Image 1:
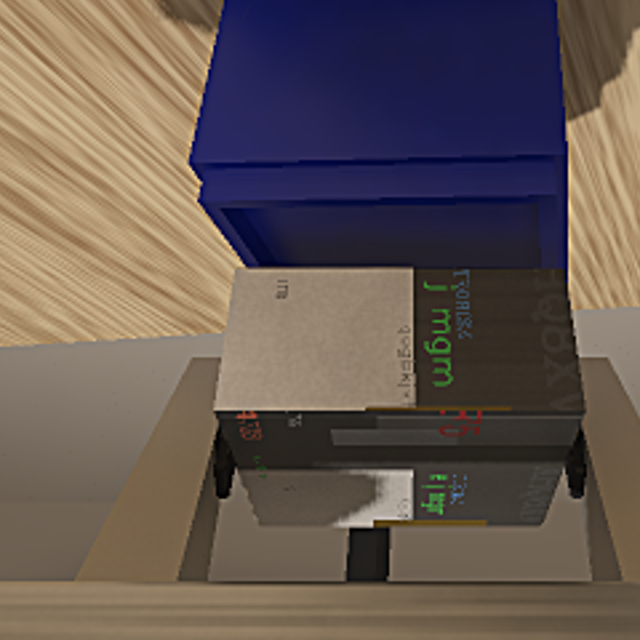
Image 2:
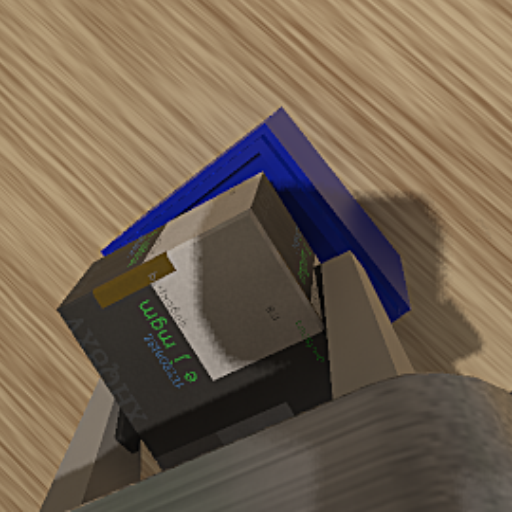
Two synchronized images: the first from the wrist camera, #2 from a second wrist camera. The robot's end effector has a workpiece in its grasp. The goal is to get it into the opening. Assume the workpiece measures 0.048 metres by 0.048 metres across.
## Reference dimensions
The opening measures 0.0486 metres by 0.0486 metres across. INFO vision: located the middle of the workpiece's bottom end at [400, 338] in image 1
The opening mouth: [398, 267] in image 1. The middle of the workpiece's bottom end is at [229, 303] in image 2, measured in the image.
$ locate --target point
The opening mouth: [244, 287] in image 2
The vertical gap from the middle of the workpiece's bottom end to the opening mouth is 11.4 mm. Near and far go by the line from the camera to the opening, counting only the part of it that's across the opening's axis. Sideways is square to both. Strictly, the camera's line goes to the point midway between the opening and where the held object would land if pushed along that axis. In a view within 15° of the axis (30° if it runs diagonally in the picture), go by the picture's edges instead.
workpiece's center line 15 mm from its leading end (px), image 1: [400, 434]
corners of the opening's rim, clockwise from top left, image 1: [219, 208], [538, 203], [544, 315], [294, 315]
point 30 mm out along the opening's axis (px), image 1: [388, 461]
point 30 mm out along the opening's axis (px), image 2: [218, 345]
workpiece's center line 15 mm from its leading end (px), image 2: [217, 343]
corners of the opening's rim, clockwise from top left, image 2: [115, 262], [259, 152], [384, 313], [230, 419]
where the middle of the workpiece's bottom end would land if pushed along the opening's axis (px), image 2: [238, 284]
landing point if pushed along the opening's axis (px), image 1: [403, 270]
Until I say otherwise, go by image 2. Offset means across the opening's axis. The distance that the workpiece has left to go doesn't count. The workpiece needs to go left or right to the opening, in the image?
Right
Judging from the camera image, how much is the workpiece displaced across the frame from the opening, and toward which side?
1.5 mm toward the left
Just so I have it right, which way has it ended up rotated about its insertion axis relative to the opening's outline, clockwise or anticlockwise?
Clockwise
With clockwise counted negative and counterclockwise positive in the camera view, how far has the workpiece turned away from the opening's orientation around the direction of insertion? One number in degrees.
-8°
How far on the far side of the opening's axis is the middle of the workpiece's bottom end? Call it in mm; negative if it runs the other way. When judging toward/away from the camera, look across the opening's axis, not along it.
-0.1
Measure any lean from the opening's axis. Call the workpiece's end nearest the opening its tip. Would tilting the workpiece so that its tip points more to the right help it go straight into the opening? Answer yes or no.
yes
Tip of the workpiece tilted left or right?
Left
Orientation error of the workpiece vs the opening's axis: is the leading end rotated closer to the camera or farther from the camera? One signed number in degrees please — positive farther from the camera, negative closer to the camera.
-7
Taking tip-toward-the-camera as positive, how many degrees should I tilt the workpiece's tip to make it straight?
-7 degrees
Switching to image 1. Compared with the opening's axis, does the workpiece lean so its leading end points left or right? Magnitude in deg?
3° left
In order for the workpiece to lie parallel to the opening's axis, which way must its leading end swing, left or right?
right
